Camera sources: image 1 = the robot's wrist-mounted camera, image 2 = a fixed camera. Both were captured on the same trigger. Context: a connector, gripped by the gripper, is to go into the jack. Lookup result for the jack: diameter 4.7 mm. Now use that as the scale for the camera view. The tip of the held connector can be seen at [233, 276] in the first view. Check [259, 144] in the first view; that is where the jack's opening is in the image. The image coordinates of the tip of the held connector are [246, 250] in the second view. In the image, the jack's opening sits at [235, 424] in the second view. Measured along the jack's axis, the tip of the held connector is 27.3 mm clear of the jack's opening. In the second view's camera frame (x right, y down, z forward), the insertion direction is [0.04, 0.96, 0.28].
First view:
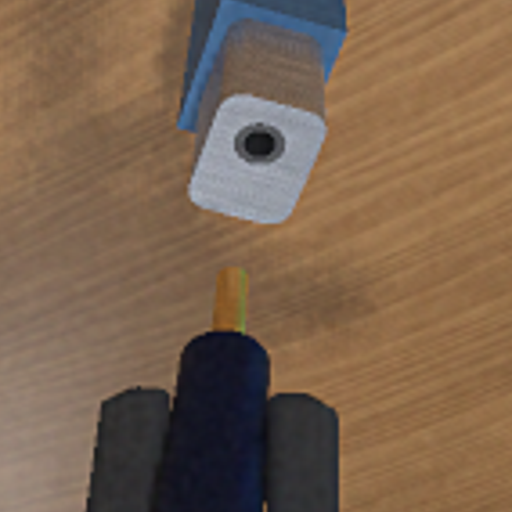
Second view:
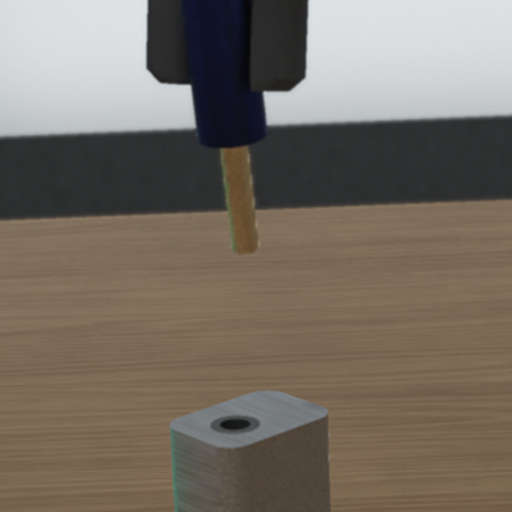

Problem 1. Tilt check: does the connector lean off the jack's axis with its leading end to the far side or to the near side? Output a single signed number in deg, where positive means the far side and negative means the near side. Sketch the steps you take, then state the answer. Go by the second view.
If it were straight, the connector would be seen about 74° from end-on
It's seen about 67° from end-on
Its rear end leans 74 - 67 = 7° to the near side, so its leading end points to the far side
=> 7

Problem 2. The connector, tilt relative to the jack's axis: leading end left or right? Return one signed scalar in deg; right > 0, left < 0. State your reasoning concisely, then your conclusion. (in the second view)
Leading end at [246, 250]
30 mm back along its center line: [223, 55]
If it were straight, that would be at [238, 48]
The difference has a component of 15.1 px left
At about 7.09 px/mm, that's 15.1 / 7.09 = 2.1 mm
Its rear end leans asin(2.1 / 30) = 4° that way, so its leading end points right
=> 4
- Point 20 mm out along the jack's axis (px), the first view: [255, 234]
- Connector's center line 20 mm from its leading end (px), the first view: [223, 375]
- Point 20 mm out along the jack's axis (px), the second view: [229, 298]
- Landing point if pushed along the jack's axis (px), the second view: [253, 425]
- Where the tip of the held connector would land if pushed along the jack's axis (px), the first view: [241, 148]
